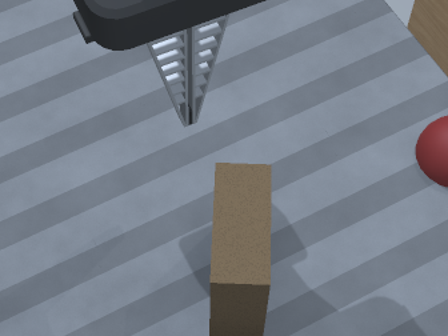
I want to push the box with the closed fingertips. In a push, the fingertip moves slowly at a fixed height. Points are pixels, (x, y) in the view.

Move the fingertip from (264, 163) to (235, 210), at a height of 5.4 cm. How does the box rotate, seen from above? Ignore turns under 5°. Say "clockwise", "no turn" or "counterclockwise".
counterclockwise

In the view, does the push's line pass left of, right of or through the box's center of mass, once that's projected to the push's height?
Left of it

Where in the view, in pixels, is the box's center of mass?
(239, 253)

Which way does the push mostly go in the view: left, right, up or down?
down
